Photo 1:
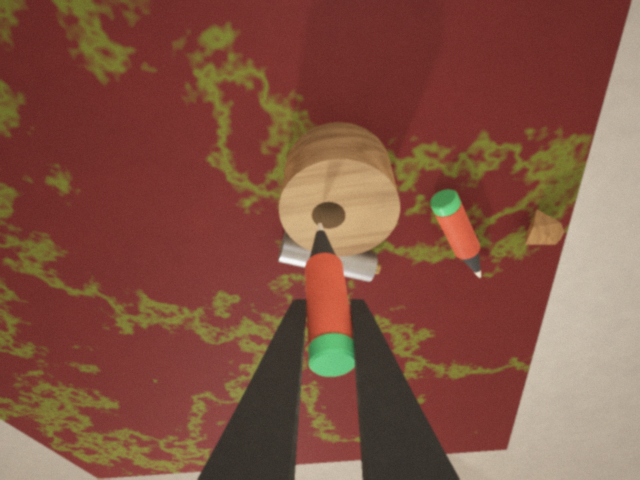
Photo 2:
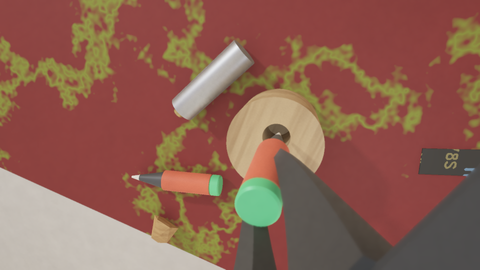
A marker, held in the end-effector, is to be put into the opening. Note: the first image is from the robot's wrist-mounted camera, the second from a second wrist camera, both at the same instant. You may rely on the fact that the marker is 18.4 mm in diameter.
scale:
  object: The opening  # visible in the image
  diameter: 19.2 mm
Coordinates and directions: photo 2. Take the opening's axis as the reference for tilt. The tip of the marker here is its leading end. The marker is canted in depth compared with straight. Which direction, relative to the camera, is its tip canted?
Toward the camera

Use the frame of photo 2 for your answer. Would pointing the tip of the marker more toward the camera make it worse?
Yes

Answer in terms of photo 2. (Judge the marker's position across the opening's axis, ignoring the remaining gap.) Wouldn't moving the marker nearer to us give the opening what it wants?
No

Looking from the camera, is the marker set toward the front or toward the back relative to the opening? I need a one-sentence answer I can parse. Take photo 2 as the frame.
It is set toward the front.

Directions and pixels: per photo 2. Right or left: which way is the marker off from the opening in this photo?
It's off to the right.

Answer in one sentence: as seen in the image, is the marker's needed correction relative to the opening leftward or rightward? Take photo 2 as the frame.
Its needed correction is leftward.

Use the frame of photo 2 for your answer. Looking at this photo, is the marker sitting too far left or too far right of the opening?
It's sitting too far right.
